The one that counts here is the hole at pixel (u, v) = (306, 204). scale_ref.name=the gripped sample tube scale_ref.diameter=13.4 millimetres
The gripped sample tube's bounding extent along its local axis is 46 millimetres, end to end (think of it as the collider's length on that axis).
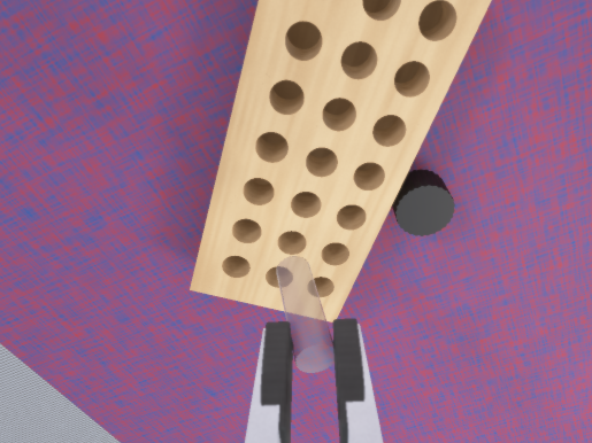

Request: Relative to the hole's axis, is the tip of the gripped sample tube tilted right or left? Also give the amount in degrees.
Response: Left, 11°
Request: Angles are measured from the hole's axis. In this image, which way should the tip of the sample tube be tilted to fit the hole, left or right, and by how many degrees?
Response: Right, 11 degrees
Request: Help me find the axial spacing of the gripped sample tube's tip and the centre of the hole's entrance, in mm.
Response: 36.1 mm
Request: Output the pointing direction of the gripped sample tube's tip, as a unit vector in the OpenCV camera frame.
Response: [-0.21, -0.57, 0.79]
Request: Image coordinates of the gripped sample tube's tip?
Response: [292, 268]
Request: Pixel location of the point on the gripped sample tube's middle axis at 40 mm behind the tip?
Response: [312, 345]
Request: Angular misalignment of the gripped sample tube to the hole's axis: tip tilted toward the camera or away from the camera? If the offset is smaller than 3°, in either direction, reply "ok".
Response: ok
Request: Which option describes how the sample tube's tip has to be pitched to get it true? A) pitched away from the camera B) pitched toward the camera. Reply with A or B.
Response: A
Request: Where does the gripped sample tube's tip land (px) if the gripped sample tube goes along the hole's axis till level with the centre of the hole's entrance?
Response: [294, 219]
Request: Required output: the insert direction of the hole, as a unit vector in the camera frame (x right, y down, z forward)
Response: [-0.03, -0.55, 0.84]
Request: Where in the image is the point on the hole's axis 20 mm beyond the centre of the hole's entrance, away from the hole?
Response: [306, 228]
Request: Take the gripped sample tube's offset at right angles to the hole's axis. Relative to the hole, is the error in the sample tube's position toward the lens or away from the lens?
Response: Away from the lens
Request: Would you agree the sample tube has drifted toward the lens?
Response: No
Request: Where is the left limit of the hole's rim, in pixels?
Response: [290, 204]
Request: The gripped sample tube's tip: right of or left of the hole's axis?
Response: Left
